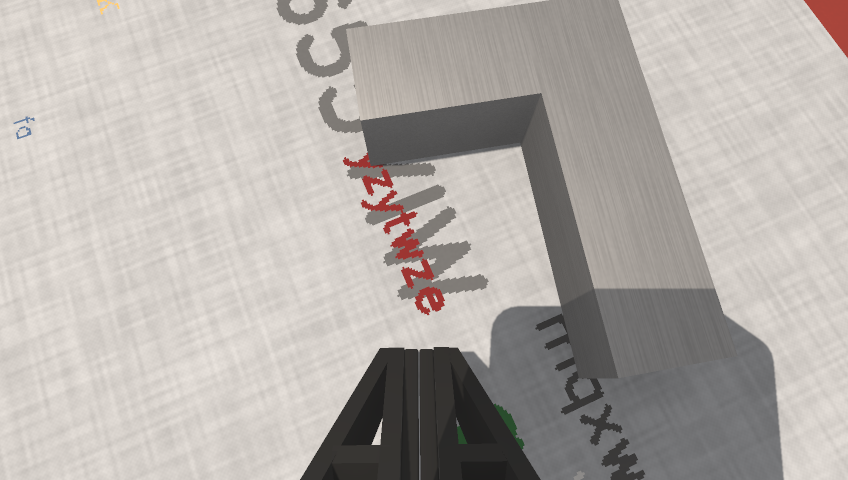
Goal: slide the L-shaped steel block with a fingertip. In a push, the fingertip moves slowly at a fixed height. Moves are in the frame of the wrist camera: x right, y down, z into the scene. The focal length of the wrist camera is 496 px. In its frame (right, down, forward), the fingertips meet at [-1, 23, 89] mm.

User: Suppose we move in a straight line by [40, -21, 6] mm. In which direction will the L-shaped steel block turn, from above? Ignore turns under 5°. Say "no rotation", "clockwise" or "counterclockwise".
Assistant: counterclockwise
